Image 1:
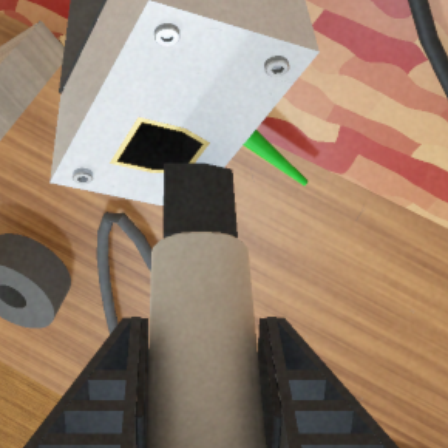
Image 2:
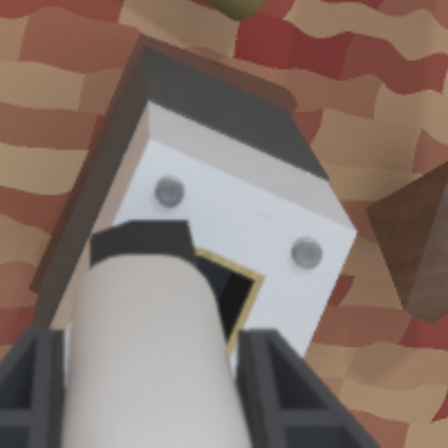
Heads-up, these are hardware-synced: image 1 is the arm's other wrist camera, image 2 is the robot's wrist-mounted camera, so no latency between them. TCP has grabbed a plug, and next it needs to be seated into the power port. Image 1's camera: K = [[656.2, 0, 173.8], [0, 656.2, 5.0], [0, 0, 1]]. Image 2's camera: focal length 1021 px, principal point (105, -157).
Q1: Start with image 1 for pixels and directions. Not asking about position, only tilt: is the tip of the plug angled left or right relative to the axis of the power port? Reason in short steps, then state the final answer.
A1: Tip at (197, 182)
30 mm back along its center line: (202, 334)
If it were straight, that would be at (208, 335)
The difference has a component of 5.7 px left
At about 5.9 px/mm, that's 5.7 / 5.9 = 1.0 mm
Its rear end leans asin(1.0 / 30) = 2° that way, so its tip points right
So: right

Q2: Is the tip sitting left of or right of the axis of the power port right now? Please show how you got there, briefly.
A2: Tip at (197, 182), power port at (161, 149)
Gap along the axis ≈ 3.5 mm
Pushed straight in, it lands at (196, 167)
Its miss has a component of 34.4 px right
Scale that way ≈ 4.89 px/mm
Offset = 34.4 / 4.89 = 7.0 mm
So: right

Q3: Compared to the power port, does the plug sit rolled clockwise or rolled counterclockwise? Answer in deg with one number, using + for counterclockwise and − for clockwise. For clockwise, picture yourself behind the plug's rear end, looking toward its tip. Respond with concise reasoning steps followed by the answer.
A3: Across its tip, its midline runs from (164, 182) to (231, 182)
Matched to the power port, that would run from (166, 174) to (227, 189)
So it's rolled about 24° counterclockwise
So: 24

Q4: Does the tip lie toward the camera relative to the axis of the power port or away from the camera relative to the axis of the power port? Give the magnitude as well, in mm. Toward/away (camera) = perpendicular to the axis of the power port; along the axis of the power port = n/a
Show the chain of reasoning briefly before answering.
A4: Image 1: tip at (197, 182), power port at (161, 149)
Image 2: tip at (139, 268), power port at (190, 304)
Let g be the gap along the axis, d the offset away from image 1's camera, and s the offset to the right in image 1
s ≈ 7.0 mm
In image 1 it looks 6.6 mm out along the axis: 0.81 g + 0.58 d - 0.02 s = 6.6
In image 2 it looks -5.3 mm out along the axis: 0.39 g - 0.92 d - 0.08 s = -5.3
Solving: g = 3.6 mm, d = 6.7 mm
So: away, 6.7 mm

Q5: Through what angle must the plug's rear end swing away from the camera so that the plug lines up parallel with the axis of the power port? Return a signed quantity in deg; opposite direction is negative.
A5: 1

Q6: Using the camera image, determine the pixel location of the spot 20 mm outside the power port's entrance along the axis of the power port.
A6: (163, 243)

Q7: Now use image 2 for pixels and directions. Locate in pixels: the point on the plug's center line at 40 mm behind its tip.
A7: (152, 429)

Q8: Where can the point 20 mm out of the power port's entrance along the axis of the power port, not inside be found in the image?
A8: (198, 373)

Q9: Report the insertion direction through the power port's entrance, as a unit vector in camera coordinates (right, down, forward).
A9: [0.03, 0.03, 1.00]

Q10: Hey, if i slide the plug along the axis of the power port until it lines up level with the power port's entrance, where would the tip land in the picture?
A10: (139, 258)
